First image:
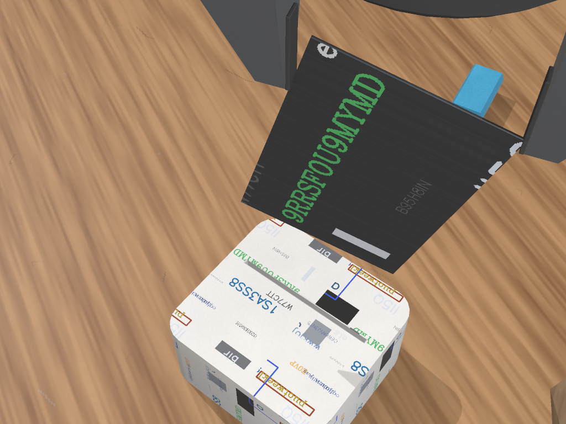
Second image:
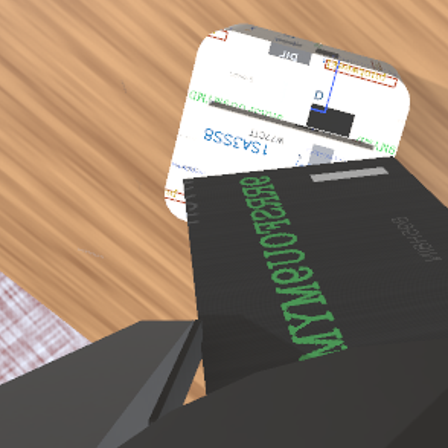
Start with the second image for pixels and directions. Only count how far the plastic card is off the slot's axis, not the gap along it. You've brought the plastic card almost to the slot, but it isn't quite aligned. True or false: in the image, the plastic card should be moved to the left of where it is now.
True
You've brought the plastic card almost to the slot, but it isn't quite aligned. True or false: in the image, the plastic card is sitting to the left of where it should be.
False
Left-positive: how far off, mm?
-4.1 mm
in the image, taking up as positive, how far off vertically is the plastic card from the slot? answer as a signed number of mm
-1.4 mm
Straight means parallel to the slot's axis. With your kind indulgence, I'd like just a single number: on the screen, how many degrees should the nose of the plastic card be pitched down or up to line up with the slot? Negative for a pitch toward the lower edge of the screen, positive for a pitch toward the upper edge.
-4.5°
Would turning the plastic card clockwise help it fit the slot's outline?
Yes.
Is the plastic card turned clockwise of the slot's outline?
No.
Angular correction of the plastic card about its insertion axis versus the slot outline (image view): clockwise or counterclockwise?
clockwise
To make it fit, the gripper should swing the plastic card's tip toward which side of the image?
Right
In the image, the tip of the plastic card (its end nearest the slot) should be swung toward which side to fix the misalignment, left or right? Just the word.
right
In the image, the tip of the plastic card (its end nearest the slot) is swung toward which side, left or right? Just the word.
left
